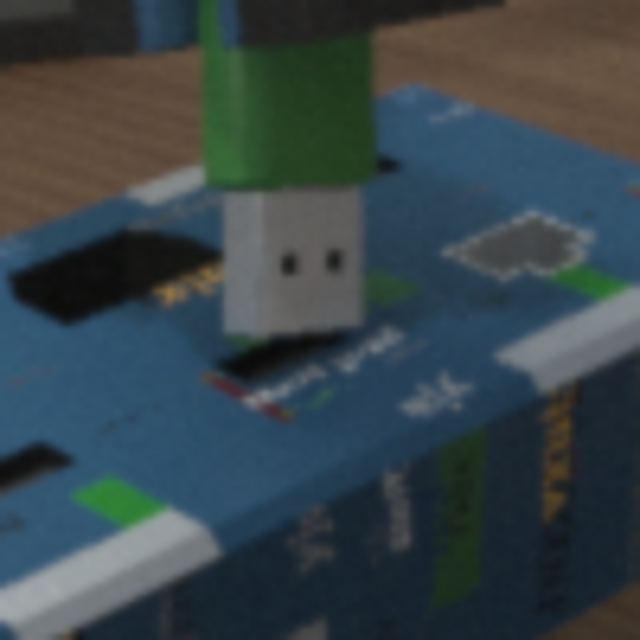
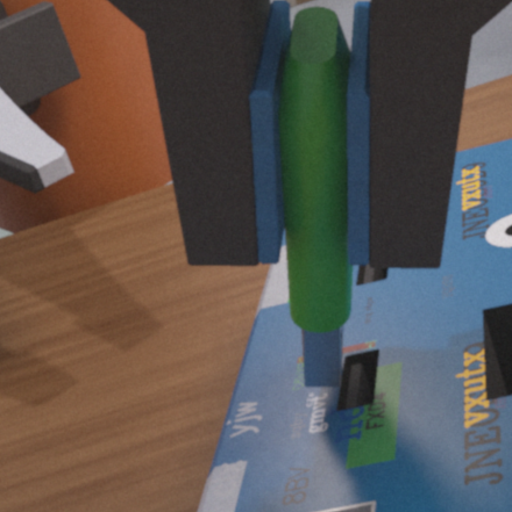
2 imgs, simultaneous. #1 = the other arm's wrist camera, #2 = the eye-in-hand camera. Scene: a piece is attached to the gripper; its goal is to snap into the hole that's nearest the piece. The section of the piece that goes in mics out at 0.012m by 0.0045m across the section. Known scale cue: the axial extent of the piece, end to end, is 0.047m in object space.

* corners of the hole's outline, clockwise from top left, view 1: (208, 365), (312, 320), (351, 338), (248, 385)
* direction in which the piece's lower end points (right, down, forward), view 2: [-0.01, 0.76, 0.65]
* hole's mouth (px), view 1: (280, 351)
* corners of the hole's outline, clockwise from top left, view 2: (344, 355), (379, 348), (373, 403), (336, 411)

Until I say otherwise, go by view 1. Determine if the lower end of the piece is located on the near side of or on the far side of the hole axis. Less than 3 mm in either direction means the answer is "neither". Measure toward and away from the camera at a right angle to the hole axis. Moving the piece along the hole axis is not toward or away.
near side
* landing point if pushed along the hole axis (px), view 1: (294, 372)
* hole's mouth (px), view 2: (358, 378)
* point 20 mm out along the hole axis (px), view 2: (310, 242)
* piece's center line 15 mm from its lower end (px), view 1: (290, 149)
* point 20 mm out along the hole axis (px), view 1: (282, 131)
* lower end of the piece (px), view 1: (294, 331)
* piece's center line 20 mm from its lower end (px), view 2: (320, 234)

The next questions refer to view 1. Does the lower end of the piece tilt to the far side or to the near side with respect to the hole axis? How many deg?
near side, 23 degrees

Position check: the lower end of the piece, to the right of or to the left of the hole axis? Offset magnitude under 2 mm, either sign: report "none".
none

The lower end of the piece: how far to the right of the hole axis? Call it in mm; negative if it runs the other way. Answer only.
1.2
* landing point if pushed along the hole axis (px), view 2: (333, 376)
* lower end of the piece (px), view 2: (324, 352)

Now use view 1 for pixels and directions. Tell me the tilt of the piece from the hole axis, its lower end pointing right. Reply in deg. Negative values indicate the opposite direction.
2
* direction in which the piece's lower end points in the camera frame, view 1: [0.03, 0.99, 0.14]

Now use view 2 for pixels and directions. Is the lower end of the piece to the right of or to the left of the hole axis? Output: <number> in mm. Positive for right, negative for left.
-2.8
